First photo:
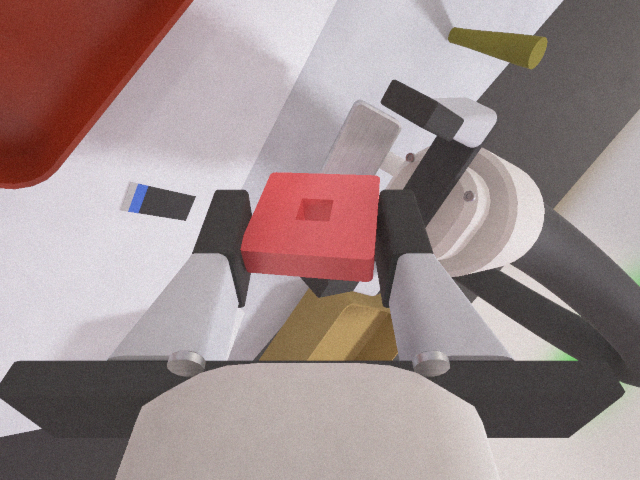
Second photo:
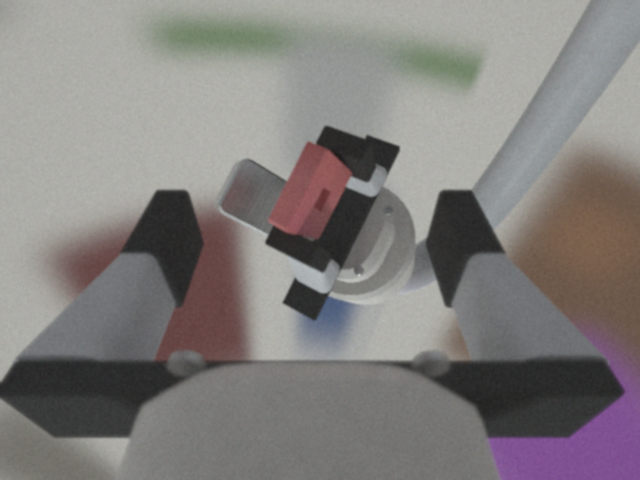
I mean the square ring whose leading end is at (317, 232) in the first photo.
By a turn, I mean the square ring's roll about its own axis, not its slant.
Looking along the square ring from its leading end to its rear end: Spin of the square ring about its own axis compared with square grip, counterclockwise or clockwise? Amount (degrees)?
Counterclockwise, 9 deg
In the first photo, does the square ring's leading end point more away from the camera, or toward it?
Away
